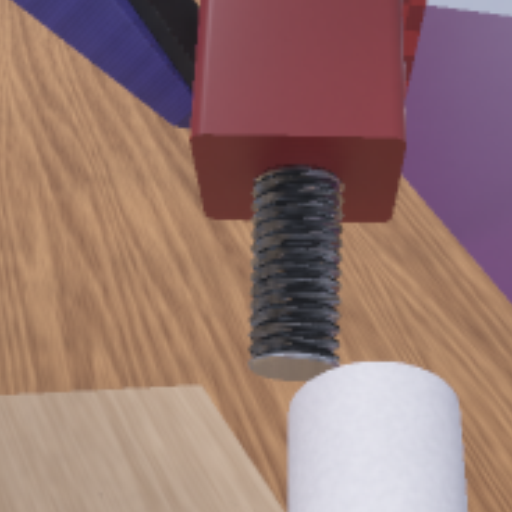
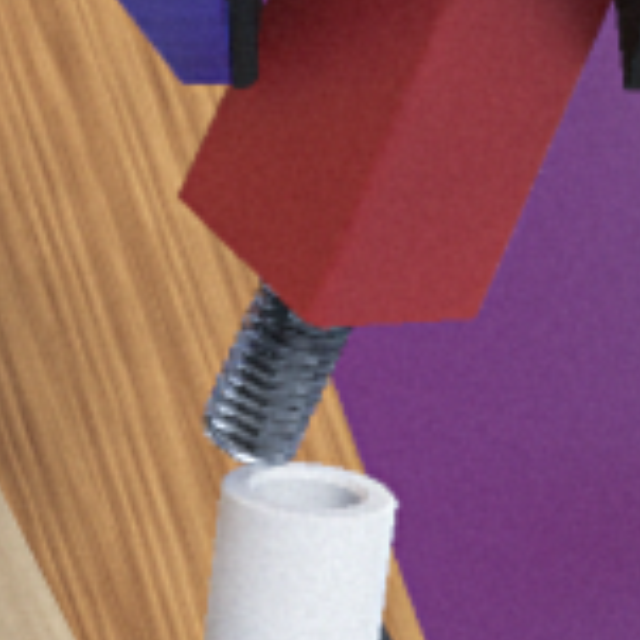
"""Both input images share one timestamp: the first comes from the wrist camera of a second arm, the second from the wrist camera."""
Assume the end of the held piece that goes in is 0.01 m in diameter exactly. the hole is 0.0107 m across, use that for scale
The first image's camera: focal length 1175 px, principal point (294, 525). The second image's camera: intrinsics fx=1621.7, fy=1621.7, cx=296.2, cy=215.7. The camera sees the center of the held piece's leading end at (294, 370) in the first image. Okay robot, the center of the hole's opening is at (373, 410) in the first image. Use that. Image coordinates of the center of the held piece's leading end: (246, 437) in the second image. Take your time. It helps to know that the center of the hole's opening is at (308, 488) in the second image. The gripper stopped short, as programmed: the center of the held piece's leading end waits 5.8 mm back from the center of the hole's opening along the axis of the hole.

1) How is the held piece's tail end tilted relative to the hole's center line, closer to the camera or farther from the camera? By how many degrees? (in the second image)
15° closer
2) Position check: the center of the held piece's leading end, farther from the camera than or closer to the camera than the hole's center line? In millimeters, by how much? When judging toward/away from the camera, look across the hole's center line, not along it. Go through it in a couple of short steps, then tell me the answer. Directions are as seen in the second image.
The second image: leading end at (246, 437), hole at (308, 488)
The first image: leading end at (294, 370), hole at (373, 410)
Let g be the gap along the axis, d the offset away from the second image's camera, and s the offset to the right in the second image
s ≈ -6.6 mm
In the second image it looks 4.0 mm out along the axis: 0.95 g + 0.3 d + 0.01 s = 4.0
In the first image it looks 4.6 mm out along the axis: 0.82 g - 0.44 d + 0.36 s = 4.6
Solving: g = 5.8 mm, d = -5.0 mm
=> 5.0 mm closer
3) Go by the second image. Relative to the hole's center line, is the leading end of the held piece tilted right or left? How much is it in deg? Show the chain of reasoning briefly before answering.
Leading end at (246, 437)
30 mm back along its center line: (365, 169)
If it were straight, that would be at (281, 128)
The difference has a component of 87.8 px right
At about 10.97 px/mm, that's 87.8 / 10.97 = 8.0 mm
Its tail end leans asin(8.0 / 30) = 15° that way, so its leading end points left
=> 15° left
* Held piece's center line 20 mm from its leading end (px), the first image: (297, 190)
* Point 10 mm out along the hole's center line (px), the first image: (370, 333)
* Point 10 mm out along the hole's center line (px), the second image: (320, 390)
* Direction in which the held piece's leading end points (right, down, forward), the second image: [-0.36, 0.85, 0.38]
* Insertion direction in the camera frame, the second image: [-0.11, 0.98, 0.14]
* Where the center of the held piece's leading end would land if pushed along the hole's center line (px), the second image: (240, 495)
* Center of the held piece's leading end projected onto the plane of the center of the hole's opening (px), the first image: (293, 415)
